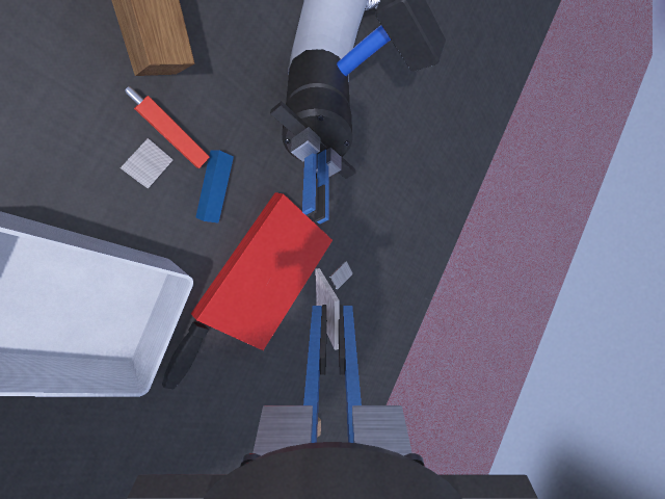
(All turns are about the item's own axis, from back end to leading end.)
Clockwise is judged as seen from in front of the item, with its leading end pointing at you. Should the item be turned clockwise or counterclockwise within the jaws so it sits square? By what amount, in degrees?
counterclockwise, 1°
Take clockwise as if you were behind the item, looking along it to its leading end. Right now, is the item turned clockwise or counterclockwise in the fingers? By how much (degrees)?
counterclockwise, 1°
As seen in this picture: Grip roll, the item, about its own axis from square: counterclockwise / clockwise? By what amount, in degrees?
counterclockwise, 1°
